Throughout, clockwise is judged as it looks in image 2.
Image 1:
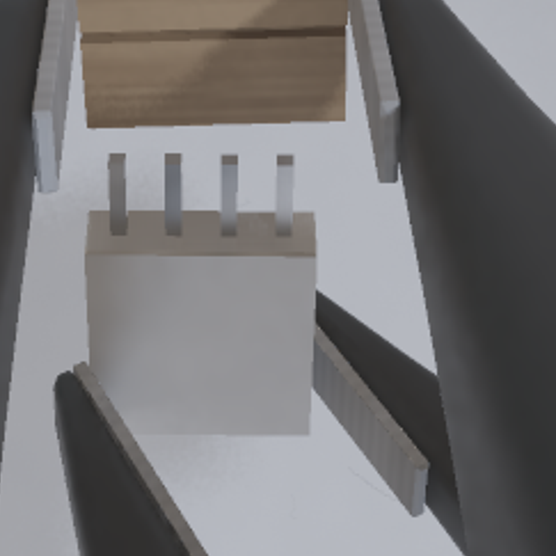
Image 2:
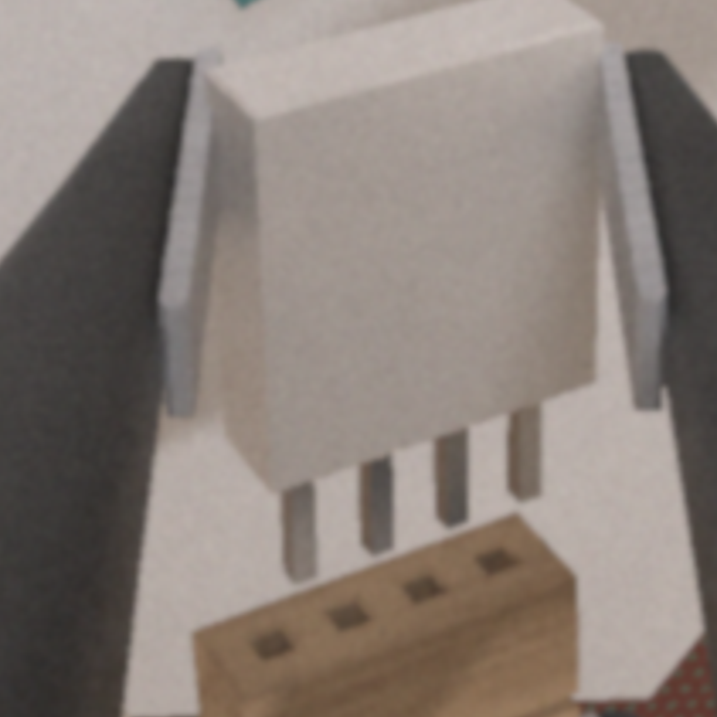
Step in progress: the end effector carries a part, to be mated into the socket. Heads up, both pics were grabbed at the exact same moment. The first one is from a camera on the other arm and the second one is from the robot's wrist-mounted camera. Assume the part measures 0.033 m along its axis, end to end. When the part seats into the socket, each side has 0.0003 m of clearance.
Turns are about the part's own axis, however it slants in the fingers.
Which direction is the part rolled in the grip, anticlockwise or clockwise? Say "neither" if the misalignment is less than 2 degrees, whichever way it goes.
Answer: Anticlockwise

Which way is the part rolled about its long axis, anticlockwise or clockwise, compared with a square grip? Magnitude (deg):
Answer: Anticlockwise, 29 degrees
